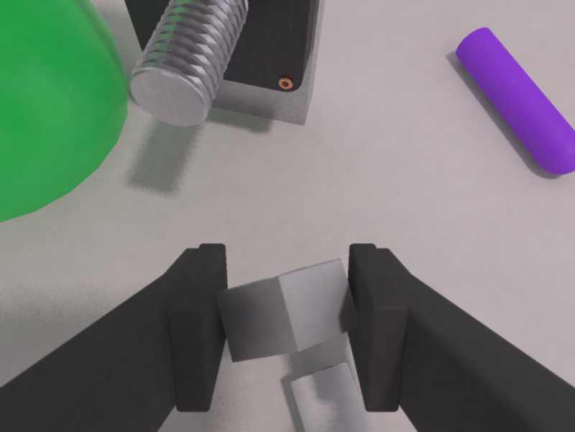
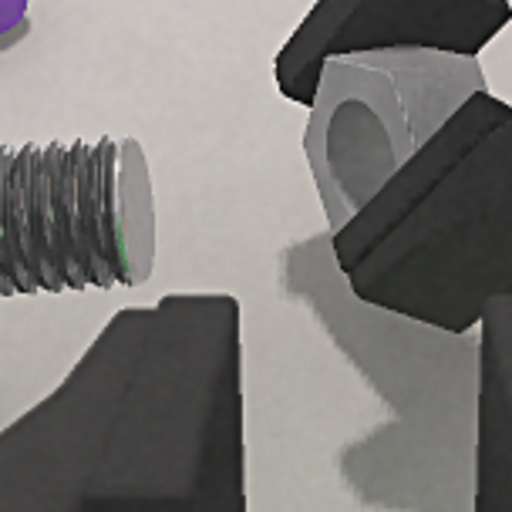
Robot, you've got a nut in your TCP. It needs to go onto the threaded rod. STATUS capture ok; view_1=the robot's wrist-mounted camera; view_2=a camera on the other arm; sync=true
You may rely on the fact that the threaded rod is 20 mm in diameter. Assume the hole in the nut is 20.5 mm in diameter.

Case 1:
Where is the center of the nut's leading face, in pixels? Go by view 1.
x=278, y=274
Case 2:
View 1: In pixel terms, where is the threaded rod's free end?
x=167, y=101
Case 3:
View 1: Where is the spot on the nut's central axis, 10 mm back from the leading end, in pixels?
x=288, y=311
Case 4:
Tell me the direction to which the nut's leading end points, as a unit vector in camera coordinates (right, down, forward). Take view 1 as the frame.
[-0.27, -0.96, 0.12]
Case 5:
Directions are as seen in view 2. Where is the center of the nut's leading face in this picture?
x=360, y=162
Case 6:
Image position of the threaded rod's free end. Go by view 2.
x=140, y=209
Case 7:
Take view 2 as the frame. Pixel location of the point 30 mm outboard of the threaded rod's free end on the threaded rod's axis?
x=374, y=190
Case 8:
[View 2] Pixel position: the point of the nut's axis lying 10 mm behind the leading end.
x=410, y=151
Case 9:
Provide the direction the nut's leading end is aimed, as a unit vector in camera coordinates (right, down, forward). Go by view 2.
[-0.83, 0.20, -0.52]
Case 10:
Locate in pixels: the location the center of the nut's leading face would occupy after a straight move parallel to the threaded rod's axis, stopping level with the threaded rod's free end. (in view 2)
x=192, y=175
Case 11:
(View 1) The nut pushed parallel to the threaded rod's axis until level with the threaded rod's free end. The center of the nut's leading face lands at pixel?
x=300, y=188
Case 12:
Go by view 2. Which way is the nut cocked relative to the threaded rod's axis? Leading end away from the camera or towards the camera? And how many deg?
33° towards
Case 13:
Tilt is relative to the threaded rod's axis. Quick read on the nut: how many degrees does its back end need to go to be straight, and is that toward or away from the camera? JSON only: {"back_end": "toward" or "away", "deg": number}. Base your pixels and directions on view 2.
{"back_end": "toward", "deg": 33}
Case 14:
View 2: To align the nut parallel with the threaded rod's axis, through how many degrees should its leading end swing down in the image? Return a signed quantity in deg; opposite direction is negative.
-6
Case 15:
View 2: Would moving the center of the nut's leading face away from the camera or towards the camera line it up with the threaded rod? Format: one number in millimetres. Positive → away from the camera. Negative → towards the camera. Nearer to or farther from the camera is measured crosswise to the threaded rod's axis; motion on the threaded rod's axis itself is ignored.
-44.0
